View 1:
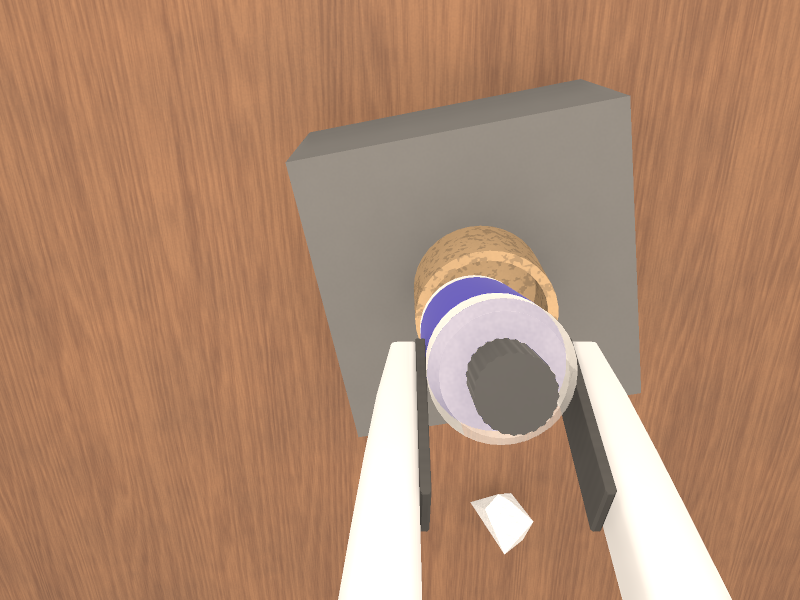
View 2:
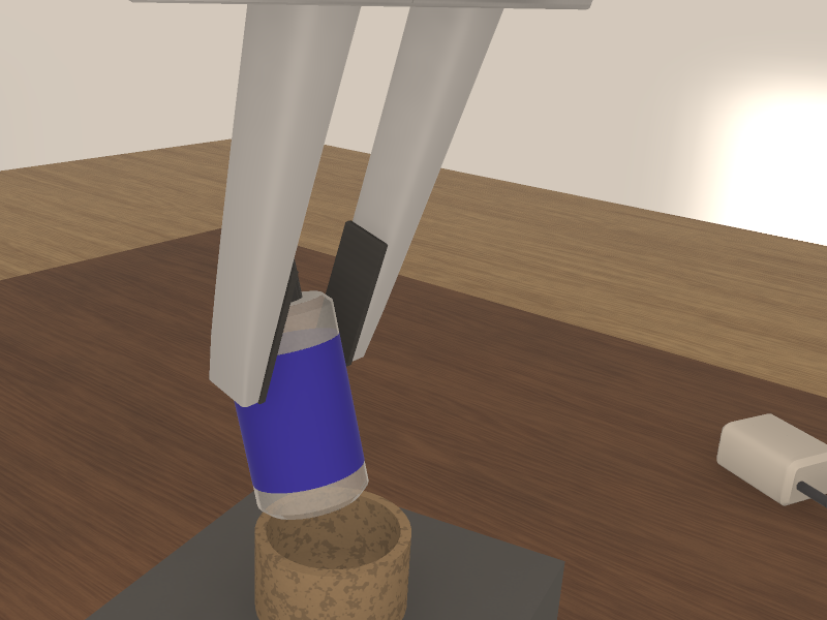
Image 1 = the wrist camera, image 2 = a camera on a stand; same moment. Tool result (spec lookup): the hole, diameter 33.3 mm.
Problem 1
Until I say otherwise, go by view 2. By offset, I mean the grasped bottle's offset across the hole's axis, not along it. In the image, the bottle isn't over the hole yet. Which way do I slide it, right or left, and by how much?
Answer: Right, 5 mm
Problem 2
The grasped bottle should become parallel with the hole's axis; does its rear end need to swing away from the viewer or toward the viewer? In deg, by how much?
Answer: 11° toward
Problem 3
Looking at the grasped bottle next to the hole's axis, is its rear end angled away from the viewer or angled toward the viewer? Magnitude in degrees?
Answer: 11° away
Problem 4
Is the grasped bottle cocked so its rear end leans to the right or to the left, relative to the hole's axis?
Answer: left
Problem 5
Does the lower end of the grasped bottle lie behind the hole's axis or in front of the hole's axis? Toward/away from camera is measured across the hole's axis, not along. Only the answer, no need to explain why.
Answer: in front
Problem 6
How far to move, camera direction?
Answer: 2 mm away from the camera.
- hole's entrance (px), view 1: (486, 318)
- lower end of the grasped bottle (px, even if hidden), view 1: (472, 327)
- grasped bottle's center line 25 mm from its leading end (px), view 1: (486, 347)
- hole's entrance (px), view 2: (333, 528)
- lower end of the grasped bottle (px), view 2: (314, 498)
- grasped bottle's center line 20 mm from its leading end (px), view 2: (298, 420)
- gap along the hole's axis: 10 mm
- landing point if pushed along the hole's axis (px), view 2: (314, 533)
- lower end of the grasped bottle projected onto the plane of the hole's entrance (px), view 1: (469, 311)
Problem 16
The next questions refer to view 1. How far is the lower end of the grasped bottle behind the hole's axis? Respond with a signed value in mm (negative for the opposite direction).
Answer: -3
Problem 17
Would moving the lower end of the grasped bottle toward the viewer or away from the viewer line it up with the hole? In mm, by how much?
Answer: 3 mm away
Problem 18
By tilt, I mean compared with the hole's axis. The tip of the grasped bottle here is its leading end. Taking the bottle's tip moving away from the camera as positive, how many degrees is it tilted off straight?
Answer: 16°
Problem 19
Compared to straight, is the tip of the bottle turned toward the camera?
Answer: No
